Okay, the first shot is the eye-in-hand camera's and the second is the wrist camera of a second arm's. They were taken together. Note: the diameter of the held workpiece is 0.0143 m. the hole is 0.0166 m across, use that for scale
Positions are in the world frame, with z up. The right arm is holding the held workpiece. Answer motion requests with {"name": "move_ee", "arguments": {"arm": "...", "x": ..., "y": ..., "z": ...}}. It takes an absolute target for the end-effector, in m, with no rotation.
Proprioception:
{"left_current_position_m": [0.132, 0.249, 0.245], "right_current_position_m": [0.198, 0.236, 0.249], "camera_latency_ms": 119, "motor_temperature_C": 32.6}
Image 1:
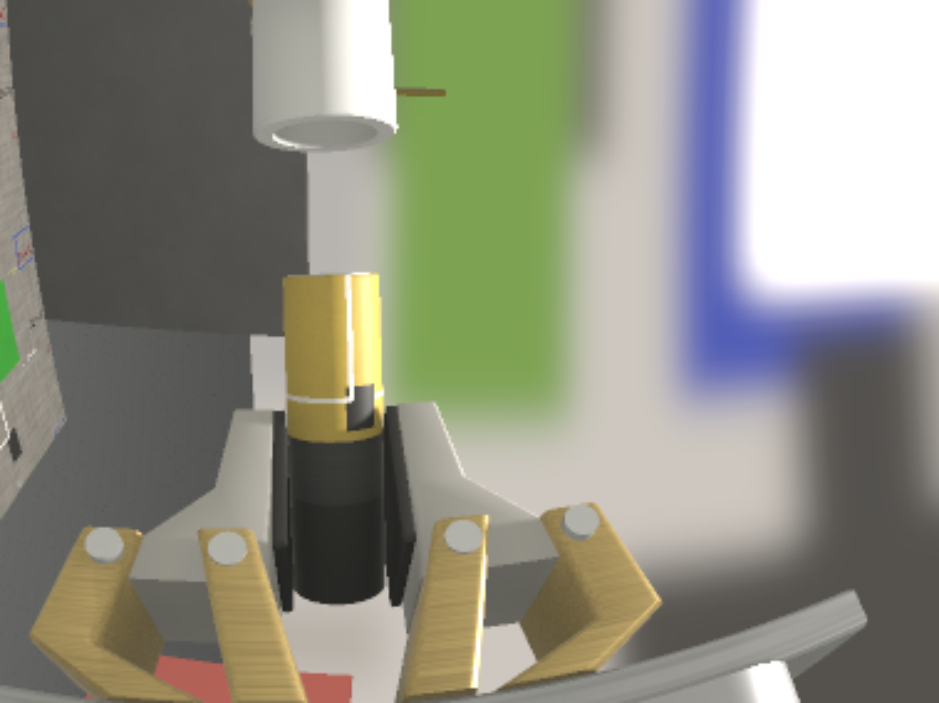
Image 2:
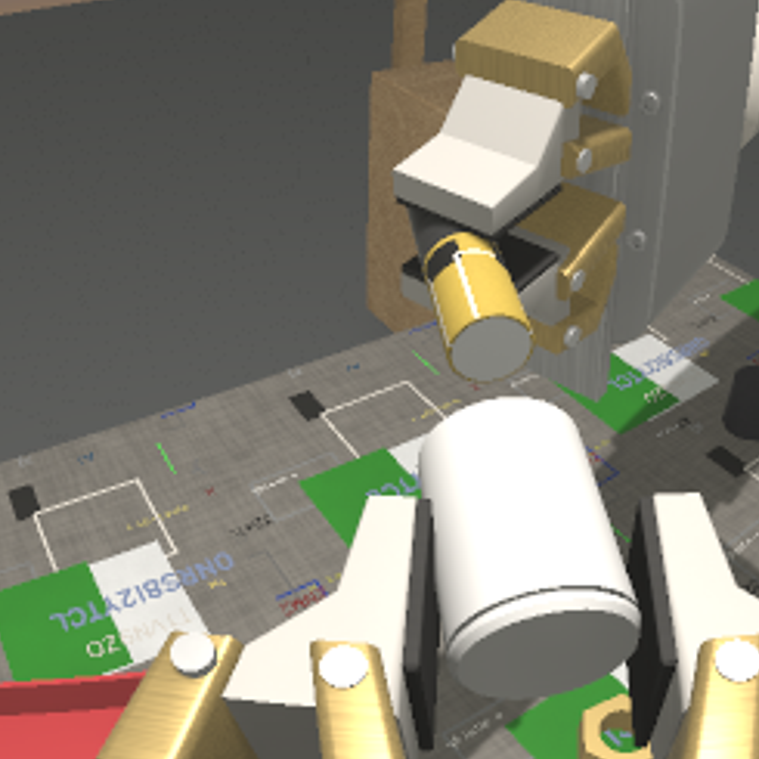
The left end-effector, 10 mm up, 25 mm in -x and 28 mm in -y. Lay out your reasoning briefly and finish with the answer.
Now at [0.132, 0.249, 0.245]
Move by [-0.025, -0.028, 0.010]
x: 0.132 - 0.025 = 0.107
y: 0.249 - 0.028 = 0.221
z: 0.245 + 0.010 = 0.255
=> {"name": "move_ee", "arguments": {"arm": "left", "x": 0.107, "y": 0.221, "z": 0.255}}
